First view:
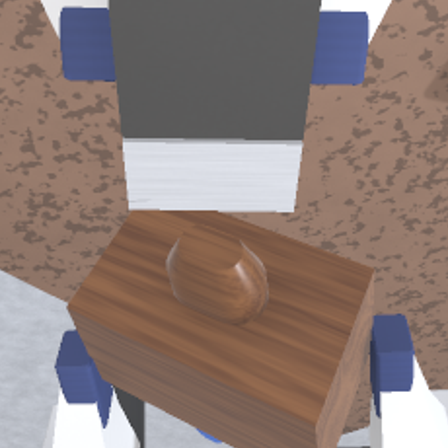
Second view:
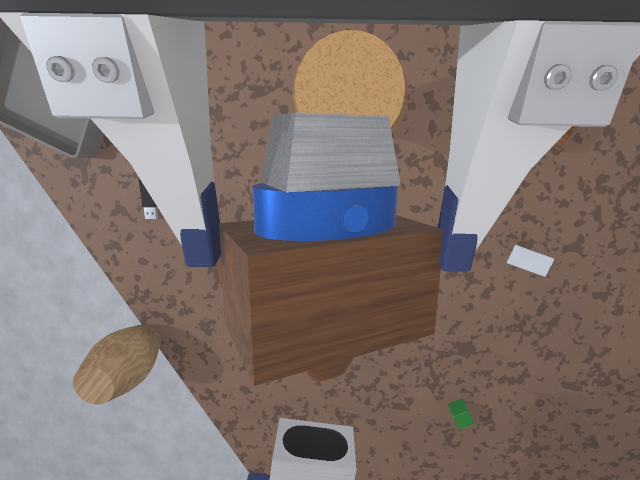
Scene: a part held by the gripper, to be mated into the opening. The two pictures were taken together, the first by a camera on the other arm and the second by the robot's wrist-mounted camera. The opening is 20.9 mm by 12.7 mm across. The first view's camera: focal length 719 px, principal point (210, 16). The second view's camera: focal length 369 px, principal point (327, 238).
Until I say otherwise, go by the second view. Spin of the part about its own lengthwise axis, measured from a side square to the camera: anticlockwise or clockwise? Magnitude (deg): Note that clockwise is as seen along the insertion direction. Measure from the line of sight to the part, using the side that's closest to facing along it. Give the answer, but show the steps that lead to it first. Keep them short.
Across its leading end, its midline runs from (308, 376) to (345, 365)
Square to the camera, that would run from (306, 370) to (347, 371)
So it's rolled about 27° anticlockwise
Answer: Anticlockwise, 27°
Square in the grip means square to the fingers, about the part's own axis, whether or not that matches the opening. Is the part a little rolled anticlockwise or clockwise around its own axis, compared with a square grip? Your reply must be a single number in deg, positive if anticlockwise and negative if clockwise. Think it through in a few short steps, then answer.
Across its leading end, its midline runs from (308, 376) to (345, 365)
Square in the fingers, that would run from (306, 370) to (347, 371)
So it's rolled about 27° anticlockwise
Answer: 27
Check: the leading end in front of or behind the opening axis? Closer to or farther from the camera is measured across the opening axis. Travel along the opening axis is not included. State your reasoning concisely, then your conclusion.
The second view: leading end at (327, 371), opening at (315, 442)
The first view: leading end at (210, 246), opening at (212, 167)
Let g be the gap along the axis, d the offset away from the second view's camera, and s the offset to the right in the second view
s ≈ -0.1 mm
In the second view it looks 19.2 mm out along the axis: 0.71 g + 0.7 d = 19.2
In the first view it looks 14.5 mm out along the axis: 0.64 g - 0.77 d + 0.07 s = 14.5
Solving: g = 25.1 mm, d = 2.0 mm
Answer: Behind
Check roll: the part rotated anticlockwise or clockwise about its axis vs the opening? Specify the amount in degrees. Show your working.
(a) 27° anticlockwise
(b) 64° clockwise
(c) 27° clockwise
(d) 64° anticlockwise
Across its leading end, its midline runs from (308, 376) to (345, 365)
Matched to the opening, that would run from (306, 370) to (347, 371)
So it's rolled about 27° anticlockwise
Answer: a
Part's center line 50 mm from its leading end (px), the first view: (237, 371)
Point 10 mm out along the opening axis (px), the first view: (211, 205)
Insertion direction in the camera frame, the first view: [0.01, -0.78, -0.62]
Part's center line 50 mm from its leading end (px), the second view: (328, 208)
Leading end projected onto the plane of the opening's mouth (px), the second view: (315, 437)
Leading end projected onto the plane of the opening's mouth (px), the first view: (211, 157)
